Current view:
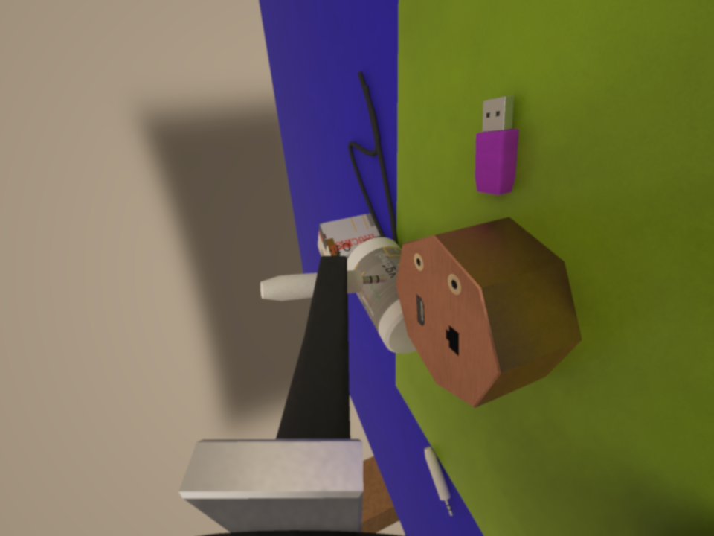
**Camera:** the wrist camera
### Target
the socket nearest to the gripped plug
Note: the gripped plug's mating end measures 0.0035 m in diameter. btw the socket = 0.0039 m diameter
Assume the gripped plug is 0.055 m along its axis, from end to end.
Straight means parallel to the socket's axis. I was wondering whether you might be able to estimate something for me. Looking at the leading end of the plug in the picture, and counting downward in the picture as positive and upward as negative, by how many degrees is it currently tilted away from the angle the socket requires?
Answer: +9°
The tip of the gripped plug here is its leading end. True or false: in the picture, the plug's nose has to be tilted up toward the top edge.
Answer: True
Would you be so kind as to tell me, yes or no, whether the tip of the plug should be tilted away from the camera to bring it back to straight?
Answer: No
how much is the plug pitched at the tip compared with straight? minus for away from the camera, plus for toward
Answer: -10°
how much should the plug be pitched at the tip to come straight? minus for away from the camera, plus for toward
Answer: +10°
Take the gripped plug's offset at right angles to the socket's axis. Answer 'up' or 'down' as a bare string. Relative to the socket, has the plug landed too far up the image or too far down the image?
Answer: down
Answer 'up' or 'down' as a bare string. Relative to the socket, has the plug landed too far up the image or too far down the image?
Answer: down
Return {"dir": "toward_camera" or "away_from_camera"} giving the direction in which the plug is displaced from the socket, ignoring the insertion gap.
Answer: {"dir": "away_from_camera"}
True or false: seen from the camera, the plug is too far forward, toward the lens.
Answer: False
